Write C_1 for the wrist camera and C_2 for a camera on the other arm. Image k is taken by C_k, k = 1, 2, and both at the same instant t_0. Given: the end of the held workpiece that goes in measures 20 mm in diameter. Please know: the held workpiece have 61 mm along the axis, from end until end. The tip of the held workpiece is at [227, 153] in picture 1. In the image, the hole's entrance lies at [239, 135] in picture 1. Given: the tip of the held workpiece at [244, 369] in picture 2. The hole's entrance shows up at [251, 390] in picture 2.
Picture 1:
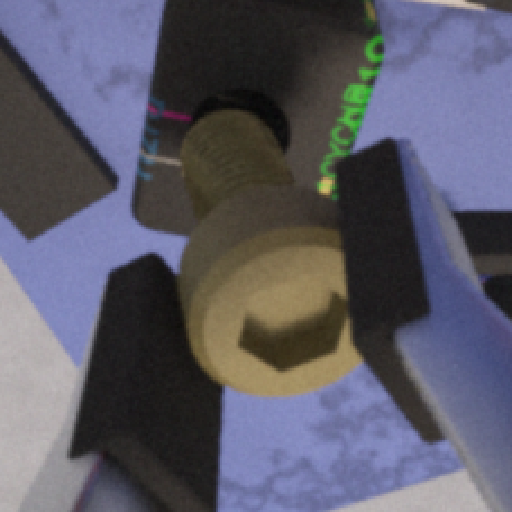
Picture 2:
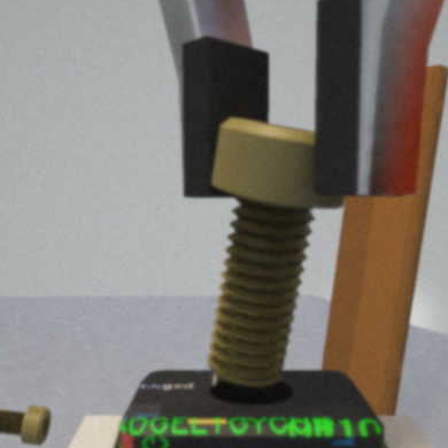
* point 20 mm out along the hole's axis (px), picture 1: [236, 189]
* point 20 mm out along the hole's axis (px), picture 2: [252, 312]
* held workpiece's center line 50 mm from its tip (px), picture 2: [280, 175]
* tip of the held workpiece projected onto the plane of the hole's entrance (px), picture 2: [244, 387]
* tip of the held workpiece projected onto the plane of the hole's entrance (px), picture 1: [228, 140]
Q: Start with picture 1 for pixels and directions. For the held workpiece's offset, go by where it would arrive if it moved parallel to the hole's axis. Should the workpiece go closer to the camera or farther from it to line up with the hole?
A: Closer
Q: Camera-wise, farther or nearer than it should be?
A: Farther
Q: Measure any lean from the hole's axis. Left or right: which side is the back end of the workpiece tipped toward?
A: Right
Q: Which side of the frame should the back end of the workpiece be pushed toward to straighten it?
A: Left
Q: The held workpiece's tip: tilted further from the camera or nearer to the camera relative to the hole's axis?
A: further
